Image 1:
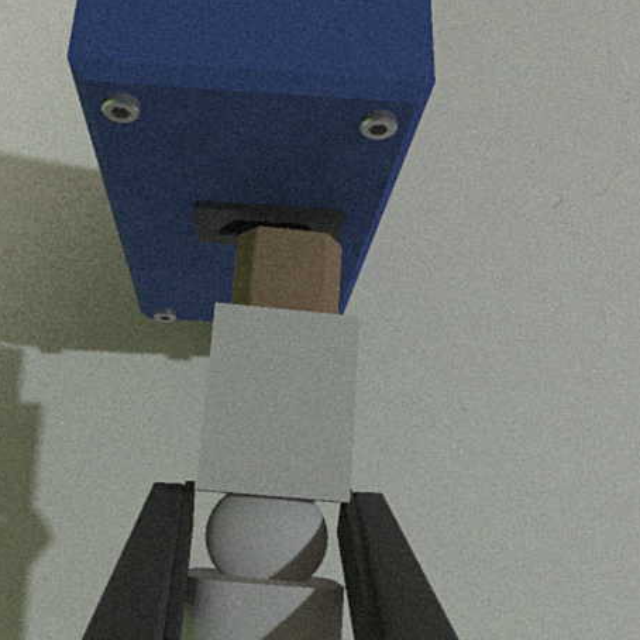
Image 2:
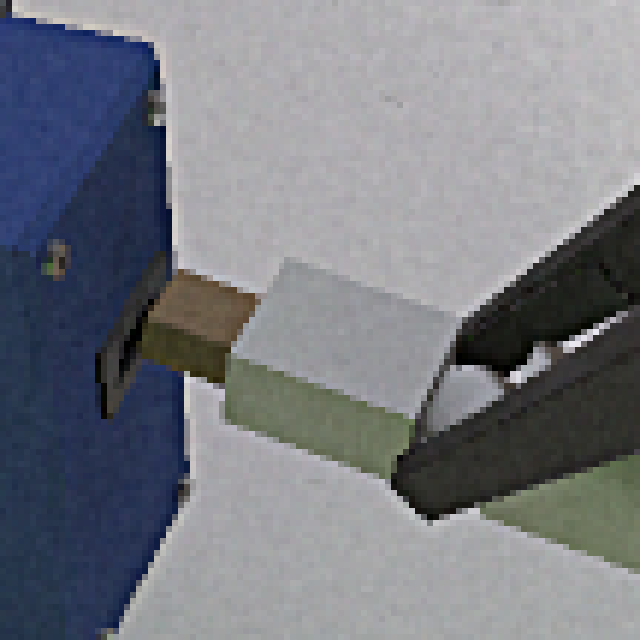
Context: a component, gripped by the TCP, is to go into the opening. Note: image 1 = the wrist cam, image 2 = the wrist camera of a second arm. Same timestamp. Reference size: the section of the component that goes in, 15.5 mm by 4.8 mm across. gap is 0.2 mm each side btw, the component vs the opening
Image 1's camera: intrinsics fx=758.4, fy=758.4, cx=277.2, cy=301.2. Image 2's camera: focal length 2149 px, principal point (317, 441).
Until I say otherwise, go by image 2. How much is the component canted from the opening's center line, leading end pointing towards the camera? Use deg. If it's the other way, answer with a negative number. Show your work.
If it were straight, the component would be seen about 72° from end-on
It's seen about 75° from end-on
Its back end leans 75 - 72 = 3° farther from the camera, so its leading end points closer to the camera
So: +3
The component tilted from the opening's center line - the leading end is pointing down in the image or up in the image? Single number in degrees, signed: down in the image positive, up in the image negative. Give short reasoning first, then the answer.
Leading end at (162, 305)
50 mm back along its center line: (532, 436)
If it were straight, that would be at (543, 391)
The difference has a component of 45.9 px down in the image
At about 8.21 px/mm, that's 45.9 / 8.21 = 5.6 mm
Its back end leans asin(5.6 / 50) = 6° that way, so its leading end points up in the image
So: -6
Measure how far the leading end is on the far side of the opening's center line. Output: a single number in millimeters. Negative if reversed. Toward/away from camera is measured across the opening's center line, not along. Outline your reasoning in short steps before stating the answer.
Image 2: leading end at (162, 305), opening at (138, 335)
Image 1: leading end at (291, 235), opening at (268, 229)
Let g be the gap along the axis, d the offset away from image 2's camera, and s the offset downward in image 2
s ≈ -4.3 mm
In image 2 it looks 2.1 mm out along the axis: 0.95 g + 0.32 d = 2.1
In image 1 it looks 3.3 mm across the axis (right is positive): 0.69 d - 0.72 s = 3.3
Solving: g = 2.1 mm, d = 0.3 mm
So: +0.3
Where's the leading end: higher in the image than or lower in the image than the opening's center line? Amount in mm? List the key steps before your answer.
Leading end at (162, 305), opening at (138, 335)
Gap along the axis ≈ 2.1 mm
Pushed straight in, it lands at (146, 302)
Its miss has a component of 34.3 px up in the image
Scale that way ≈ 7.9 px/mm
Offset = 34.3 / 7.9 = 4.3 mm
So: Higher, 4.3 mm
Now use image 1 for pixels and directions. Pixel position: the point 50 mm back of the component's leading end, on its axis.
(261, 602)
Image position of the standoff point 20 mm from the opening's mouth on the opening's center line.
(262, 357)
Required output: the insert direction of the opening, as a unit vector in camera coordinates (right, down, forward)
[0.03, -0.93, 0.38]
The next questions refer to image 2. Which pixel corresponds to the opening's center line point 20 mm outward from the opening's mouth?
(286, 369)
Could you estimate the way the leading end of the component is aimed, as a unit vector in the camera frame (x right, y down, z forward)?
[-0.93, -0.33, 0.17]
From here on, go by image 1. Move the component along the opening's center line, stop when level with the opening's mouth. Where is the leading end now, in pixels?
(291, 222)
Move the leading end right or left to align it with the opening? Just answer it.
Left
